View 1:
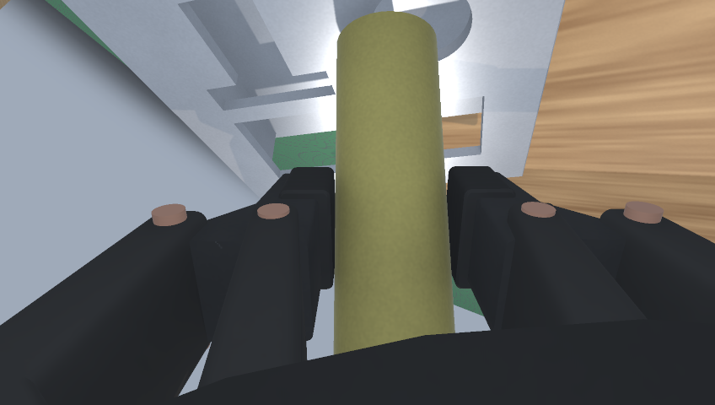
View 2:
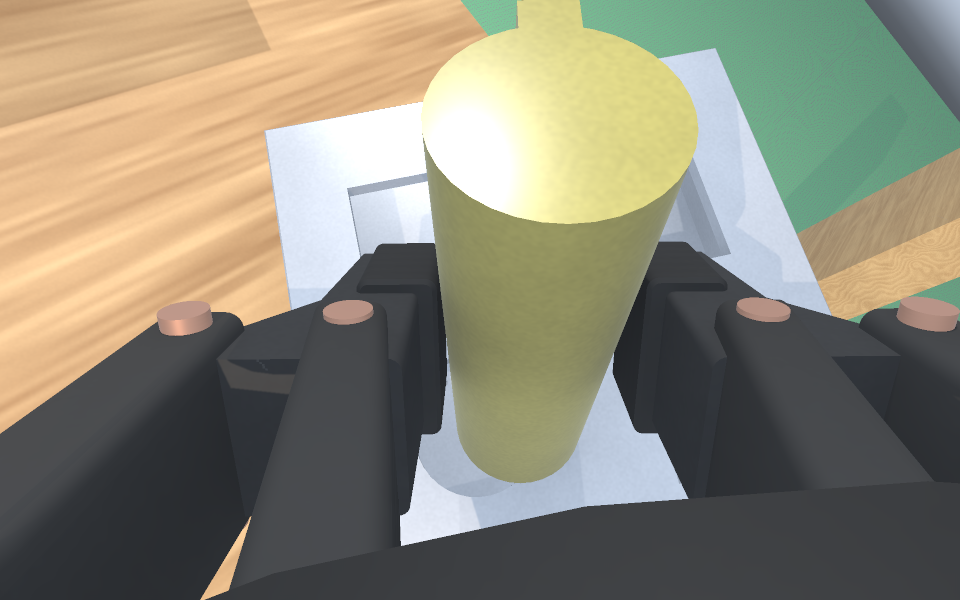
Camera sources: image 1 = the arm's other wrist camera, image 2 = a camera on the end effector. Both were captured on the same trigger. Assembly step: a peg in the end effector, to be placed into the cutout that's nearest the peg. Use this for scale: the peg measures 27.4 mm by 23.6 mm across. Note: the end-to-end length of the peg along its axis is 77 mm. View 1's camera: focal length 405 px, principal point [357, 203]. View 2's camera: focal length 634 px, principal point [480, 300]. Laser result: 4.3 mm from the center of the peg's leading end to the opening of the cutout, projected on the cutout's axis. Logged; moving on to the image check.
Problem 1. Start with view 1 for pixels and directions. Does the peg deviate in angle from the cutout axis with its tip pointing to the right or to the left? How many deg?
Left, 0.5°
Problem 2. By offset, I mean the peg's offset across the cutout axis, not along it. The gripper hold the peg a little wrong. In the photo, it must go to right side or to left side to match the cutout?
Right side
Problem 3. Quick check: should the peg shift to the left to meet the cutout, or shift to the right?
It should shift to the right.
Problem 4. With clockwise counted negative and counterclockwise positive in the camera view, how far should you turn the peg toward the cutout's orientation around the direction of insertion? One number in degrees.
+13.3°
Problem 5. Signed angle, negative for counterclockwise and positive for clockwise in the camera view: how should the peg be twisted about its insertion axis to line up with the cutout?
-13.3°
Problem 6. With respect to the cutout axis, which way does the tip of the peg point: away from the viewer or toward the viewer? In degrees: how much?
Toward, 11.4°
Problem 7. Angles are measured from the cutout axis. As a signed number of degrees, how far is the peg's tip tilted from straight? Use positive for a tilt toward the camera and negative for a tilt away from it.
+11.4°
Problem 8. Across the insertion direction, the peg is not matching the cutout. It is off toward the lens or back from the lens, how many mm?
Back from the lens, 0.8 mm.
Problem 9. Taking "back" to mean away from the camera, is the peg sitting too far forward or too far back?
too far back
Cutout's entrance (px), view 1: [420, 28]
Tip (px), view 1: [386, 46]
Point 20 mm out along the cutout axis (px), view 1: [423, 93]
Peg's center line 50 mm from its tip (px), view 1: [391, 256]
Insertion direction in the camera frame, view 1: [0.03, -0.90, 0.44]
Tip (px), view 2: [518, 420]
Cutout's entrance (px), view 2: [476, 433]
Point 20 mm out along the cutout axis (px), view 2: [478, 417]
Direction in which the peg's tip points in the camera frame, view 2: [0.01, 0.51, 0.86]
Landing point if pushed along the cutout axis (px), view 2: [516, 424]
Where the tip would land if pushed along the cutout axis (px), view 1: [386, 33]
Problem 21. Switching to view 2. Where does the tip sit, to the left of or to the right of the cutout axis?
Right
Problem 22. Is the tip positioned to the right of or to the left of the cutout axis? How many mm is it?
Right, 8.0 mm
